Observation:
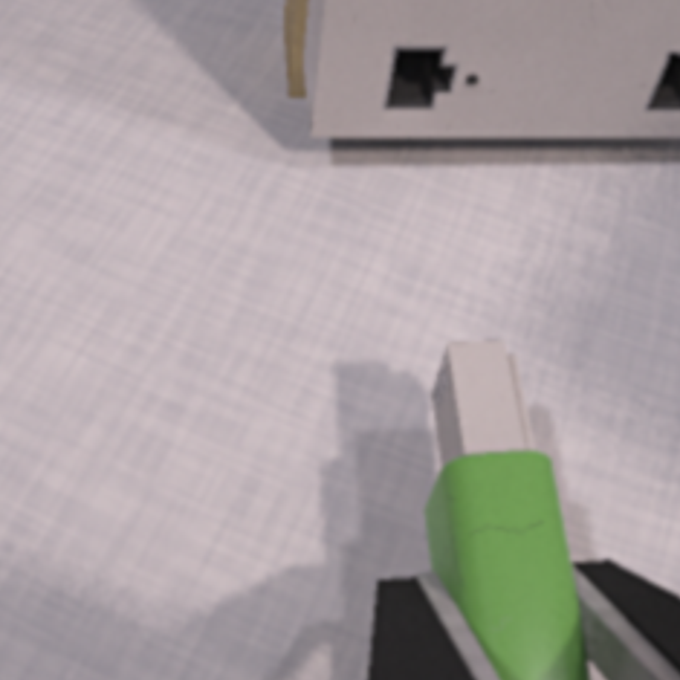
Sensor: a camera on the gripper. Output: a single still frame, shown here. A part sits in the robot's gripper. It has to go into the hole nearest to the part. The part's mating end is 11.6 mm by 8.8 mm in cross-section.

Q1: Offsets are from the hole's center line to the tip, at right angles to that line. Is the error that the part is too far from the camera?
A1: Yes
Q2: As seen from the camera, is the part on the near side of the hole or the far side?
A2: far
